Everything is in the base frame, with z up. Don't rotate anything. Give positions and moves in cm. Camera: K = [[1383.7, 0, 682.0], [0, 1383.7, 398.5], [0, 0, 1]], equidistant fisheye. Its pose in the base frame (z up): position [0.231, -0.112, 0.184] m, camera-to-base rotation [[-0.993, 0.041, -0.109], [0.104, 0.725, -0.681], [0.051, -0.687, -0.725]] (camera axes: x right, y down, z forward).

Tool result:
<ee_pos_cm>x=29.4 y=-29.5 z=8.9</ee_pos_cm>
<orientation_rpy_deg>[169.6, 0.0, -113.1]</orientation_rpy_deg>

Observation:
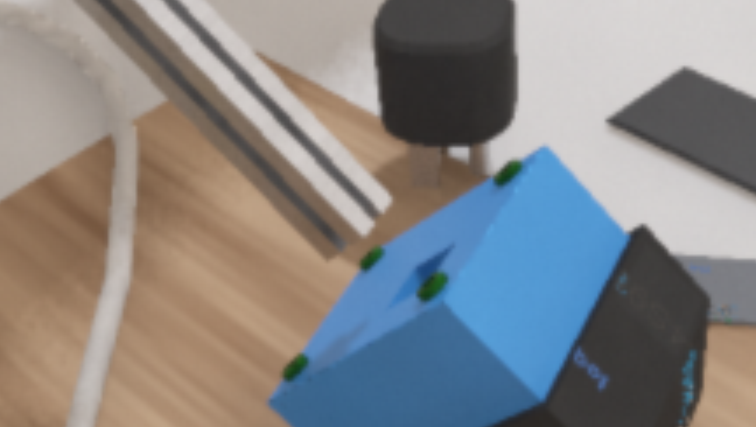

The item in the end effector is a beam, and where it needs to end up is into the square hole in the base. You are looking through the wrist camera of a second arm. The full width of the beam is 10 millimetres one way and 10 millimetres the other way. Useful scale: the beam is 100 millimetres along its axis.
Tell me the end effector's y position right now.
-29.5

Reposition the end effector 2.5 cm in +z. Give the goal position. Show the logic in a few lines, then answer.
Now at x=29.4 y=-29.5 z=8.9
Move by x=0.0 y=0.0 z=2.5
x: 29.4 + 0.0 = 29.4
y: -29.5 + 0.0 = -29.5
z: 8.9 + 2.5 = 11.4
So: x=29.4 y=-29.5 z=11.4
